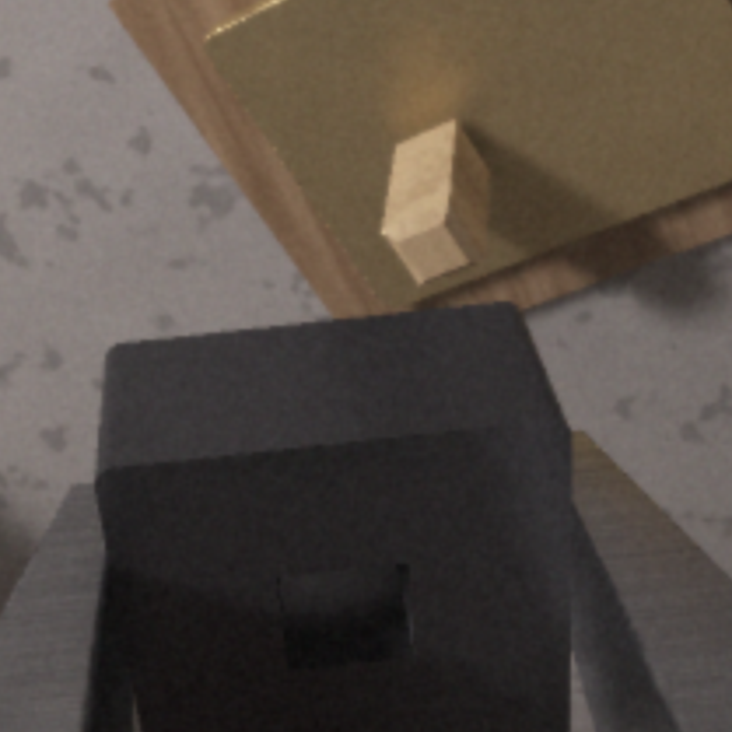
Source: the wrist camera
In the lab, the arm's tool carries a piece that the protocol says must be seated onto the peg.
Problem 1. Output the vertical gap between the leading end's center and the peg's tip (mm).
68 mm
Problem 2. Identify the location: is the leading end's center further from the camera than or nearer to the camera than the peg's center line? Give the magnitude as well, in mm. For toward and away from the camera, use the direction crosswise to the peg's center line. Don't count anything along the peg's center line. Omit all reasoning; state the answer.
nearer, 15 mm
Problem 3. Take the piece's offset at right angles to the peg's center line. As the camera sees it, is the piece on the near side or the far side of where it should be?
the near side
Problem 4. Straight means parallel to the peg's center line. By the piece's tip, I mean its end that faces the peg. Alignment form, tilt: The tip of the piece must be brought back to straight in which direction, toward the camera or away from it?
The tip must be brought back 4° toward the camera.
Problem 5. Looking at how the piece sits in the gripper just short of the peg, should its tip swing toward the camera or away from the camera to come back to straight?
Its tip should swing 4° toward the camera.
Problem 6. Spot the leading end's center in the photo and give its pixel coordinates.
(326, 481)
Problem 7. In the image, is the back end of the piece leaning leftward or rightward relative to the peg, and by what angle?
Rightward, 14°
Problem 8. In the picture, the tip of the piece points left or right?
left
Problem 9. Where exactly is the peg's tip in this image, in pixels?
(433, 252)
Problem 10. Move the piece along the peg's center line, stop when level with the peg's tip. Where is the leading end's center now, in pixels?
(382, 170)
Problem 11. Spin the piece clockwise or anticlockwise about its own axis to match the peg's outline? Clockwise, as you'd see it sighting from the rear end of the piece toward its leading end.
anticlockwise
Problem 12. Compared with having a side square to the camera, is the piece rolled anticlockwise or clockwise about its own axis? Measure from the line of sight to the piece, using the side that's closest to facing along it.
clockwise
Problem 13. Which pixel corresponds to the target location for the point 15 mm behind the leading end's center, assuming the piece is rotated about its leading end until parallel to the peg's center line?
(308, 586)
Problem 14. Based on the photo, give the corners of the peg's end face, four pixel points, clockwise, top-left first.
(397, 242), (443, 223), (469, 262), (423, 280)
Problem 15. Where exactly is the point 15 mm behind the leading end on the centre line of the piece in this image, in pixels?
(342, 584)
